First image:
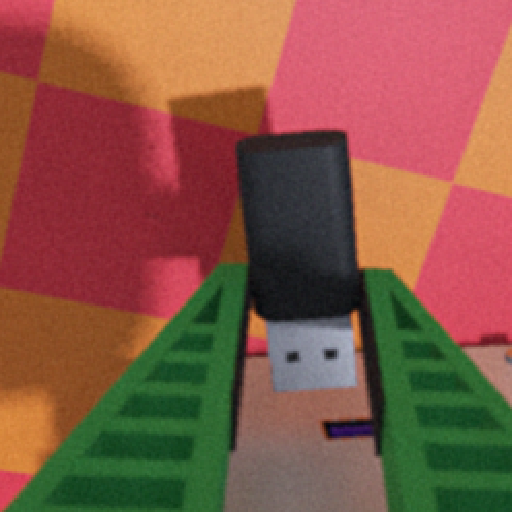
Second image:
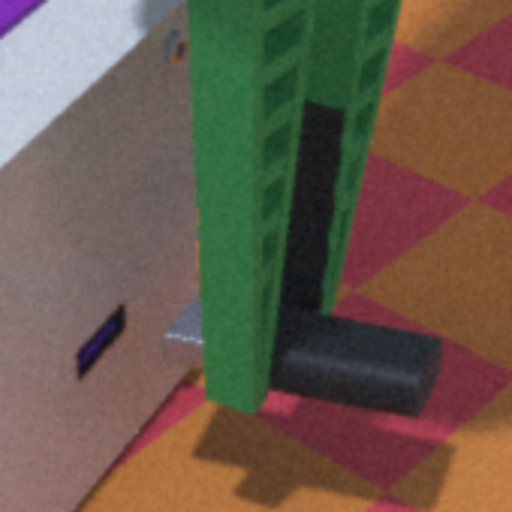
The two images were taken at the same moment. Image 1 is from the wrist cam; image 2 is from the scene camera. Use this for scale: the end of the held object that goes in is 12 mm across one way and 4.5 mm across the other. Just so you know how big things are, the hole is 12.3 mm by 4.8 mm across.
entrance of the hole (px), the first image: (364, 427)
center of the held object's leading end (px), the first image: (314, 382)
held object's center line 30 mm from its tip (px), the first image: (296, 186)
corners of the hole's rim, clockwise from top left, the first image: (320, 421), (400, 416), (409, 434), (327, 439)
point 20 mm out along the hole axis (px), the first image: (375, 305)
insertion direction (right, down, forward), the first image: [-0.03, 0.92, 0.40]
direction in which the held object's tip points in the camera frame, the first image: [0.10, 0.90, 0.42]
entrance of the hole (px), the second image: (101, 340)
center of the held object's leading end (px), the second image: (178, 328)
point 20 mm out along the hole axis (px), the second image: (231, 380)
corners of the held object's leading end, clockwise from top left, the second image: (194, 295), (193, 323), (161, 362), (163, 333)
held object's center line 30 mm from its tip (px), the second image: (384, 368)
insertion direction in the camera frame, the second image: [-0.93, -0.23, 0.28]
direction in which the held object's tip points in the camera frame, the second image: [-0.97, -0.16, 0.17]
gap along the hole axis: 8 mm
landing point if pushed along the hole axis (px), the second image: (130, 313)
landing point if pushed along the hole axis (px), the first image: (312, 427)
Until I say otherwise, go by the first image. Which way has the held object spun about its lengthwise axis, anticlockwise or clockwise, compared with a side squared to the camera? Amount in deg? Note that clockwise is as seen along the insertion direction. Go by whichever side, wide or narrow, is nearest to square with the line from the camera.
clockwise, 2°
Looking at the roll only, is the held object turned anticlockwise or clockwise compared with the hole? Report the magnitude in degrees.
clockwise, 11°
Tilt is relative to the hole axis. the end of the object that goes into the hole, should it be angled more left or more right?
left
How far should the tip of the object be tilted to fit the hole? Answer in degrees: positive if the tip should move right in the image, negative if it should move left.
-8°
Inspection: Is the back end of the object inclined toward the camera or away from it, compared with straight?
The back end is inclined 2° toward the camera.
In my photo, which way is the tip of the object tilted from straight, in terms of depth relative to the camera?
Away from the camera
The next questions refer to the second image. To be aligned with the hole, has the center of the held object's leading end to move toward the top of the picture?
no
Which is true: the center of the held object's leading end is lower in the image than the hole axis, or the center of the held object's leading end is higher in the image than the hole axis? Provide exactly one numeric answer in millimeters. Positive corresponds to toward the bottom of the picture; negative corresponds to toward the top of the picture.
-5
